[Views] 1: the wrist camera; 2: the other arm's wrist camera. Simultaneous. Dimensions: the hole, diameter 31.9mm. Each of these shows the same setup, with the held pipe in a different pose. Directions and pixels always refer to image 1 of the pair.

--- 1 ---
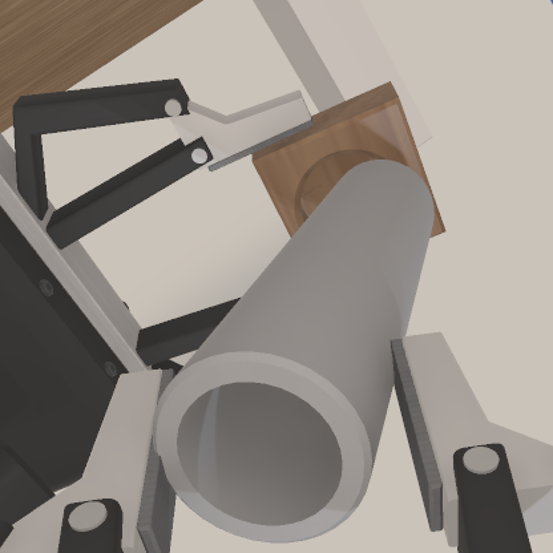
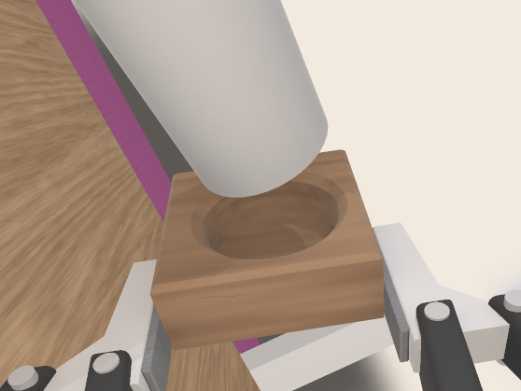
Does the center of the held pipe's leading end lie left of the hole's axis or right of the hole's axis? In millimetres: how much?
8 mm right
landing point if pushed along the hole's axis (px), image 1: (376, 197)

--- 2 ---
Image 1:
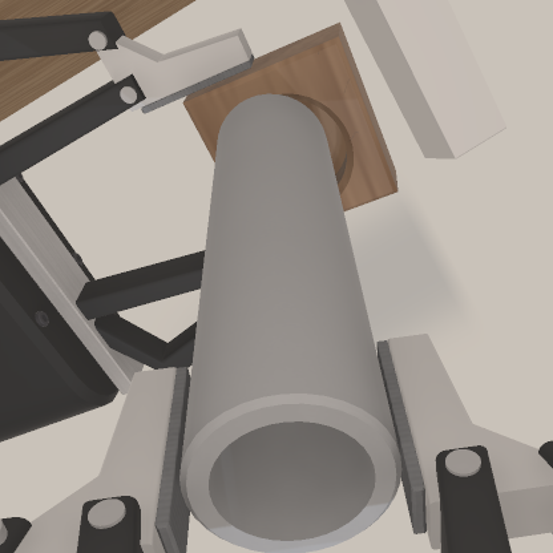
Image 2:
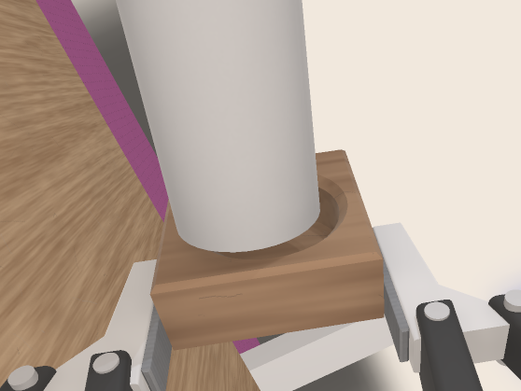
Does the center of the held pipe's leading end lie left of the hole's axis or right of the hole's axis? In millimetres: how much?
6 mm left
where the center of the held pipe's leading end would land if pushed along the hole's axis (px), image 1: (273, 148)

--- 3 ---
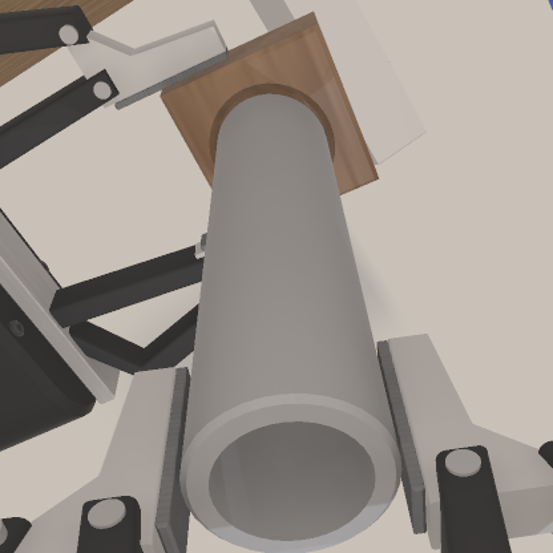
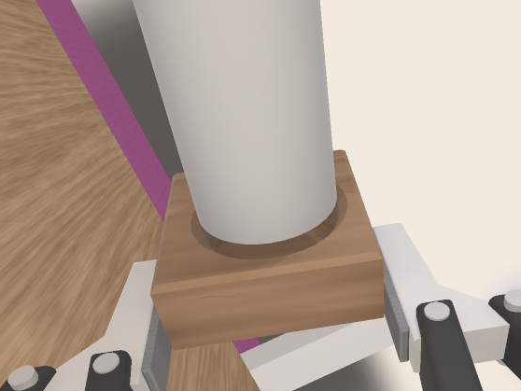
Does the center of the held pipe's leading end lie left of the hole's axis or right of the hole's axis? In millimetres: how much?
0 mm
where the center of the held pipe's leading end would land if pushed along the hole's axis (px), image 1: (273, 148)
